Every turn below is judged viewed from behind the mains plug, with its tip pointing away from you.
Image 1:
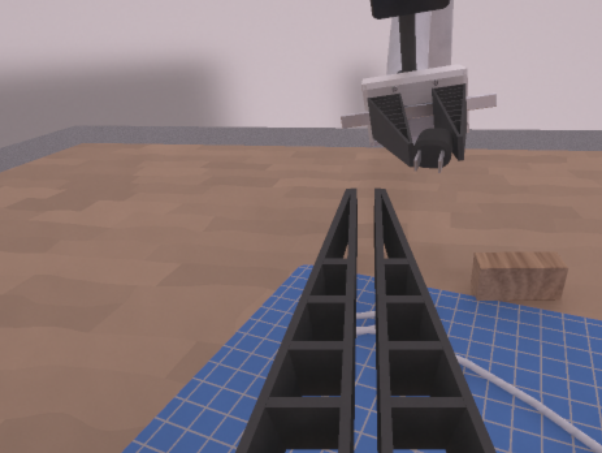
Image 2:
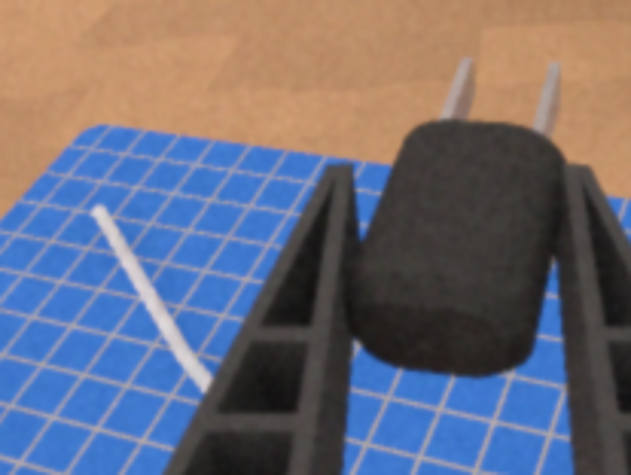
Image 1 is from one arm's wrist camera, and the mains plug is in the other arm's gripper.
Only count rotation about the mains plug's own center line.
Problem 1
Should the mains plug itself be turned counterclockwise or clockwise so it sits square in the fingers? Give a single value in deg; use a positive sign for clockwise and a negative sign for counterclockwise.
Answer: 5.6
